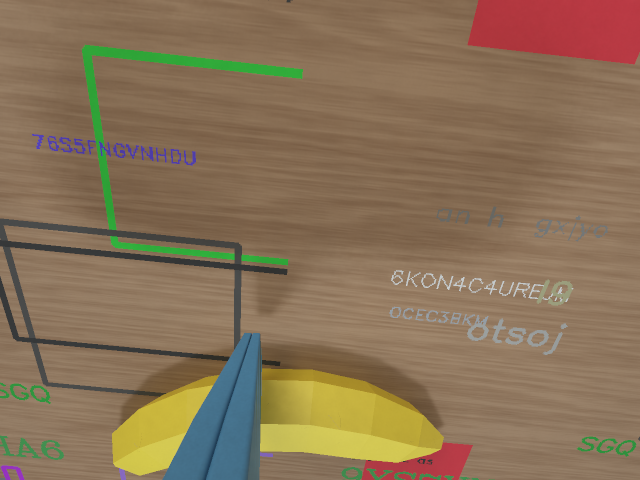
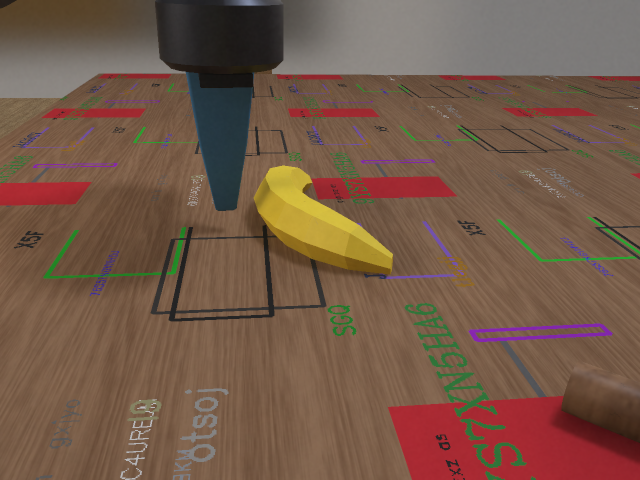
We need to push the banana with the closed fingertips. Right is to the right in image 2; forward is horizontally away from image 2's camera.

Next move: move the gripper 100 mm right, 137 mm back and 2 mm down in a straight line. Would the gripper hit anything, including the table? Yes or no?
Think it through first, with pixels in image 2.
Path of the gripper's tip: (226, 209) to (457, 365)
Height above the table: 14 mm to 11 mm
Nothing is in the way.
Answer: No
